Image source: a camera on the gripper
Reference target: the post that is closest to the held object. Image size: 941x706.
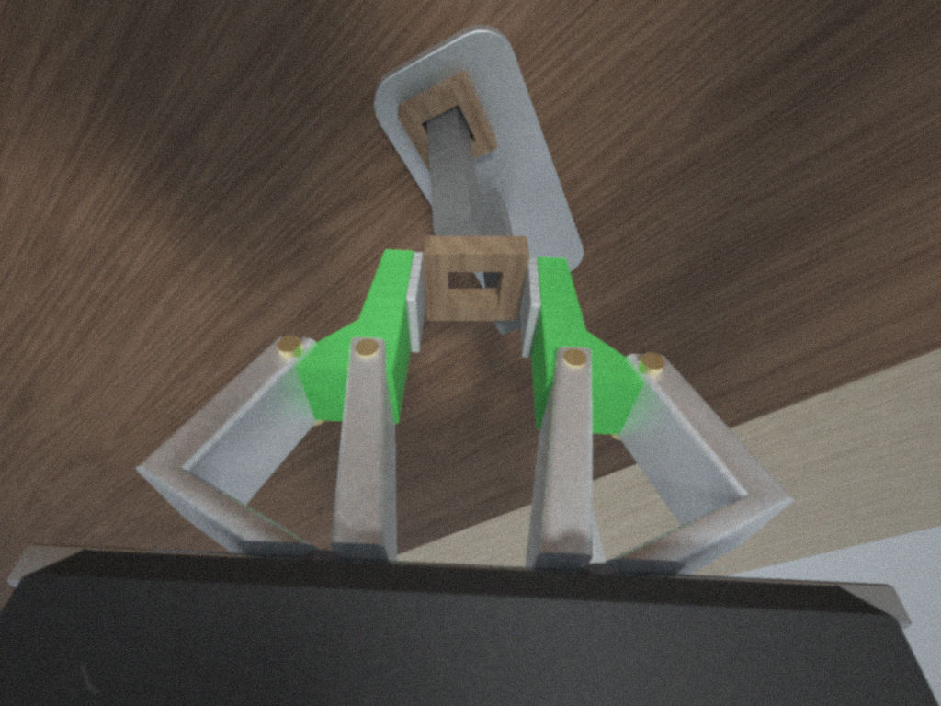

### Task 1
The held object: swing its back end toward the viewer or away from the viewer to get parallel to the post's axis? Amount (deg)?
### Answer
Toward, 4°
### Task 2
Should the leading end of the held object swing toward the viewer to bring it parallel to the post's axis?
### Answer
No
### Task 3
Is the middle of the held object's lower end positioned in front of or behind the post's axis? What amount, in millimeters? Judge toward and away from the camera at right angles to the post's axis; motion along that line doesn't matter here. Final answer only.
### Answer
Behind, 5.5 mm
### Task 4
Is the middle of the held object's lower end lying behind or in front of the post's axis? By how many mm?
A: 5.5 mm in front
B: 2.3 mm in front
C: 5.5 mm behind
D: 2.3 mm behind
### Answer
C
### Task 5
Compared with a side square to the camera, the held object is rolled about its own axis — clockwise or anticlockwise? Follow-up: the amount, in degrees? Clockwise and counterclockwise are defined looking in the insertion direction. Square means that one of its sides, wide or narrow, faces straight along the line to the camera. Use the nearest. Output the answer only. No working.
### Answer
Clockwise, 5°
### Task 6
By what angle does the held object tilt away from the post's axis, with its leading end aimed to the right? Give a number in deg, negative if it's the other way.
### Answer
3
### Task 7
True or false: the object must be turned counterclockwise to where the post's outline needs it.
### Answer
True
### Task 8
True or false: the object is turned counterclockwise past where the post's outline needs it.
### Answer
False
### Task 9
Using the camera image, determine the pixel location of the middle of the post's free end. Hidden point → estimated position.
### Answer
[461, 238]
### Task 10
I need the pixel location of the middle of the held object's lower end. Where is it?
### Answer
[473, 271]
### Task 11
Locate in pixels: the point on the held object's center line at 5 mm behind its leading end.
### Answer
[474, 285]
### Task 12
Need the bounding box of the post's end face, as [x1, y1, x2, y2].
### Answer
[433, 215, 488, 260]
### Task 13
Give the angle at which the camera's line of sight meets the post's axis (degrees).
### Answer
39°
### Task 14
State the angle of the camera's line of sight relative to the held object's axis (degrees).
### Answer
47°
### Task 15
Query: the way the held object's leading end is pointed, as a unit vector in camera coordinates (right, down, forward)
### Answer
[-0.04, -0.83, 0.56]
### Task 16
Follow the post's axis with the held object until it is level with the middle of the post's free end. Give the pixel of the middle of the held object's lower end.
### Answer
[471, 253]
